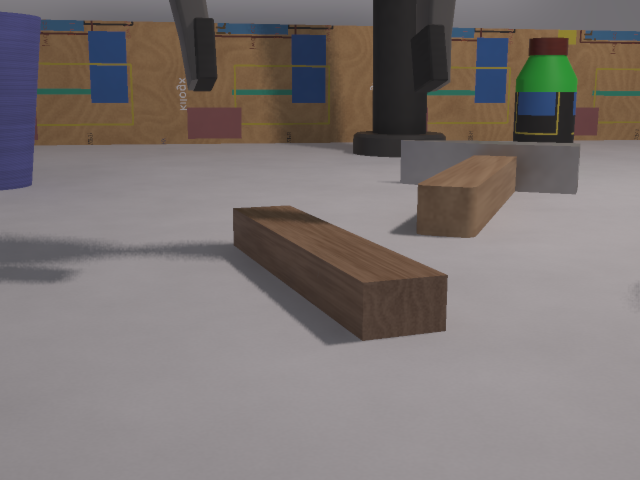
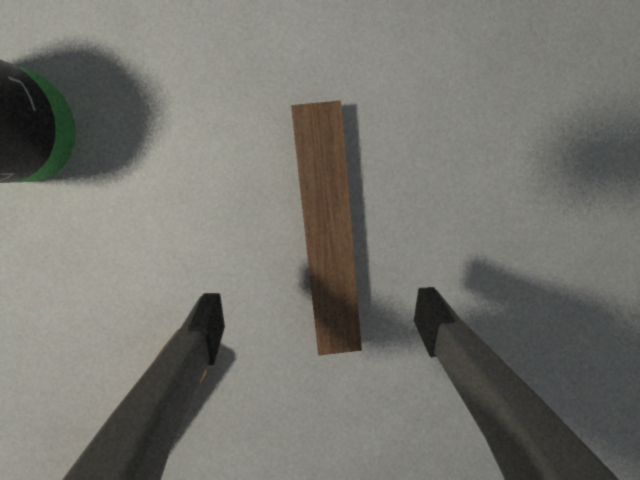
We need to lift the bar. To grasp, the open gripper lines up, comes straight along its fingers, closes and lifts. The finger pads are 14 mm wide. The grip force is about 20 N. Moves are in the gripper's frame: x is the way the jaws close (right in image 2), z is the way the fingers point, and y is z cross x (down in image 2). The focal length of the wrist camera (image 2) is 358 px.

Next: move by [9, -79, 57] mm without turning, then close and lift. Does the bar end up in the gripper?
No
